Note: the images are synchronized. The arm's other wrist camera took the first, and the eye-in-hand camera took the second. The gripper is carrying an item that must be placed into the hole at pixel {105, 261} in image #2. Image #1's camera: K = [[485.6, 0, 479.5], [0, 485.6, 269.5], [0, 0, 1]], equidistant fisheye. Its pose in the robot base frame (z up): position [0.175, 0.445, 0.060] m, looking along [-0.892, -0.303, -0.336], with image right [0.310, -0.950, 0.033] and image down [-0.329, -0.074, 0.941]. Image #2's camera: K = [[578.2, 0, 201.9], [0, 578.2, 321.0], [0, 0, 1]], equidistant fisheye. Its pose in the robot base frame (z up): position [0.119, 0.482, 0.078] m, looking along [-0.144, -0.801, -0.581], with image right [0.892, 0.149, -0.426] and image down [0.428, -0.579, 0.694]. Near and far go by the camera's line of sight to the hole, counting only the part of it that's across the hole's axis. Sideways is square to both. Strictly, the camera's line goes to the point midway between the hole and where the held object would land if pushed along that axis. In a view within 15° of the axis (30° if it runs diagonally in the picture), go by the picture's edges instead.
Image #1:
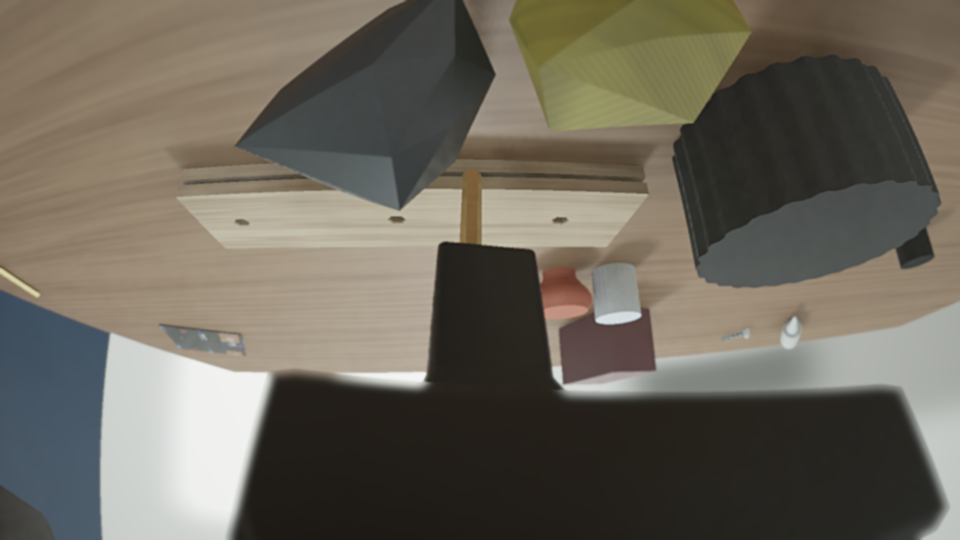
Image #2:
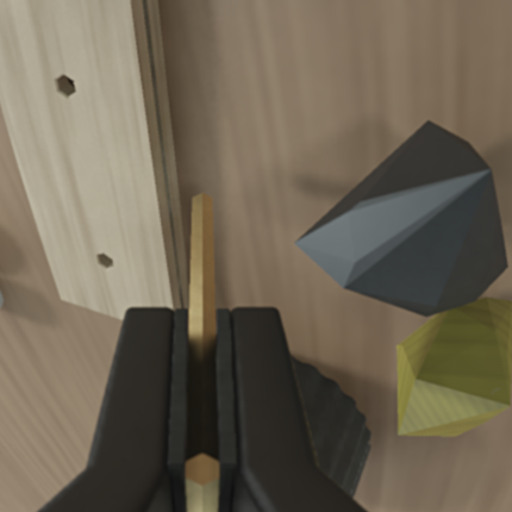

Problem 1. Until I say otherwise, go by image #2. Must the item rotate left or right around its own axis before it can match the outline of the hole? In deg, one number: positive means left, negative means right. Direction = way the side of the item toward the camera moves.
+3
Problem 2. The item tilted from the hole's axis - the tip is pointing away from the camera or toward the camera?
away
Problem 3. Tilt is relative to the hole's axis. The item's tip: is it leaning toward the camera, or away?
away
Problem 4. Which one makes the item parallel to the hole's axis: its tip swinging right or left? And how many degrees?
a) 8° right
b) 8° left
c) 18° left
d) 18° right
d
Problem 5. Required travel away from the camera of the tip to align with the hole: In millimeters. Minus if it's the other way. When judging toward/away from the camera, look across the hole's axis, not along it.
+34.4
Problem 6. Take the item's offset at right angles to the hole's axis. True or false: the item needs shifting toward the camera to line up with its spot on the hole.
False
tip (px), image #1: [472, 175]
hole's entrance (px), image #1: [560, 220]
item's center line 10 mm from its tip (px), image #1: [471, 205]
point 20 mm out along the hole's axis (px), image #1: [567, 296]
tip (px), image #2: [202, 201]
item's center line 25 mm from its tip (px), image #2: [202, 306]
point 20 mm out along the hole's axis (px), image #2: [51, 327]
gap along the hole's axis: 2.6 mm
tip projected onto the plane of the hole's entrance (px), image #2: [209, 192]
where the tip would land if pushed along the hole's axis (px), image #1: [471, 163]
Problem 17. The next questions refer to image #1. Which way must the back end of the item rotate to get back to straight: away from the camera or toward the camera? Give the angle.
Away from the camera, 26°
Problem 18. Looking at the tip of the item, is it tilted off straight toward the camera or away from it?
Away
